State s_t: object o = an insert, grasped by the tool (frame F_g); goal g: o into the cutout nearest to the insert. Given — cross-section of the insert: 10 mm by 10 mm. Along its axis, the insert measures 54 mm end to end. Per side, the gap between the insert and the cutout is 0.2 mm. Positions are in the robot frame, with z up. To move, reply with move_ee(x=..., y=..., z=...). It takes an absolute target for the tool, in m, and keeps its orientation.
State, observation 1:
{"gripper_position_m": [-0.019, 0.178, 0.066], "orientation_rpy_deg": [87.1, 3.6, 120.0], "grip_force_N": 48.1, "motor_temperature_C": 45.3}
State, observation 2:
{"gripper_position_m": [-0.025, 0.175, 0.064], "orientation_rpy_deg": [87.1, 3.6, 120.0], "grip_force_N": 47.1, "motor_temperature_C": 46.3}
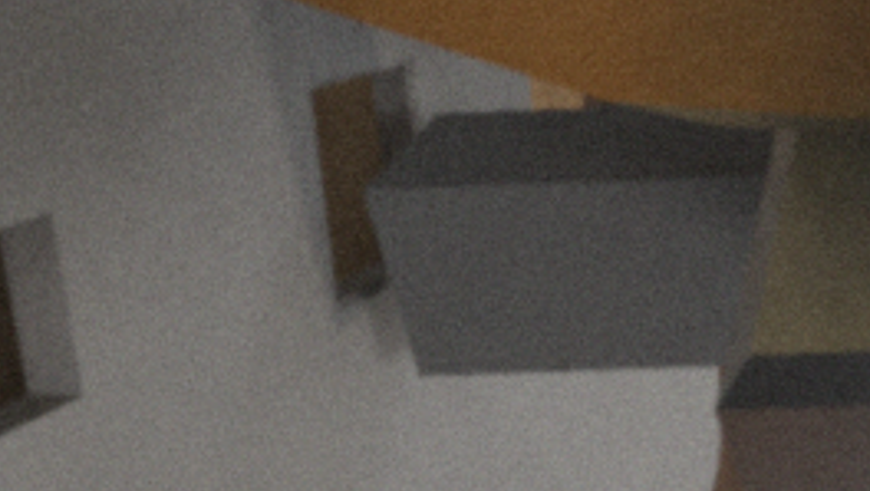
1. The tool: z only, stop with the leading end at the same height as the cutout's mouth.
move_ee(x=-0.025, y=0.175, z=0.061)
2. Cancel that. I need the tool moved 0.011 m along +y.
move_ee(x=-0.025, y=0.186, z=0.064)
